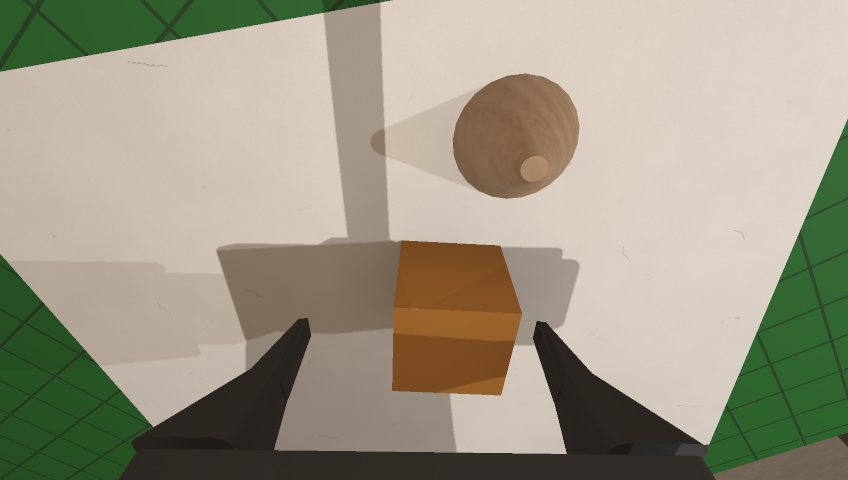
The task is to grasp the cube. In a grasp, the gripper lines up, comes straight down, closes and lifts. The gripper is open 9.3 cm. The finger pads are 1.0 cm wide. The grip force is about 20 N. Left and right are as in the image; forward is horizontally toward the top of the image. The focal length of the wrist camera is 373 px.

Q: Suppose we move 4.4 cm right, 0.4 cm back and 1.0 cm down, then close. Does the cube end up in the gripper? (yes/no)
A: no

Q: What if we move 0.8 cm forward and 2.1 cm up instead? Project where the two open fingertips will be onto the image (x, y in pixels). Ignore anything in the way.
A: (290, 352) and (552, 356)

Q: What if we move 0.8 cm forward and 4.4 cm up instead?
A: (267, 410) and (574, 414)
